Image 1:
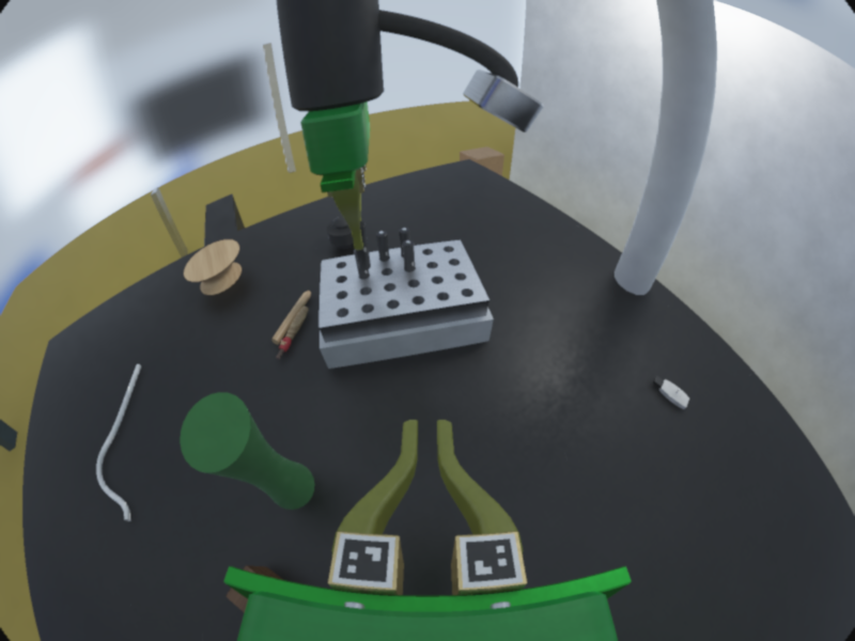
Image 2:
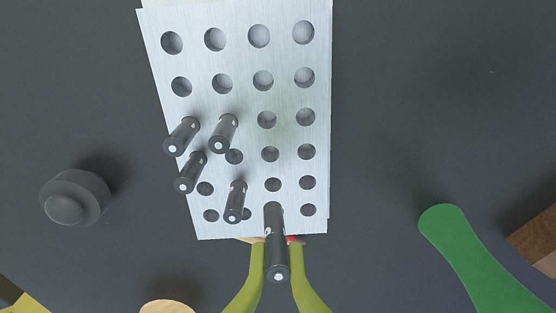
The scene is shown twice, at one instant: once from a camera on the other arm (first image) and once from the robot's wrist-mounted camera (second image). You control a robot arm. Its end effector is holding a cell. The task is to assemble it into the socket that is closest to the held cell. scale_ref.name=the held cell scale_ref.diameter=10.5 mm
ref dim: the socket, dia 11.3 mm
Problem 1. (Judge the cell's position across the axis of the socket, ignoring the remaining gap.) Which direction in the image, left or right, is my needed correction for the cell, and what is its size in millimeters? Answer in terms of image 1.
Left, 3 mm
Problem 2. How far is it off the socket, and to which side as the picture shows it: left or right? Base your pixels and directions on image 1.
3 mm to the right
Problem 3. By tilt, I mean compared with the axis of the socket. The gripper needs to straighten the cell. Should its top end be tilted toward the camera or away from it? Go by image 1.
away
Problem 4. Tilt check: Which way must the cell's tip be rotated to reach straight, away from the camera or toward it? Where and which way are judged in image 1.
The tip must be rotated 4° toward the camera.
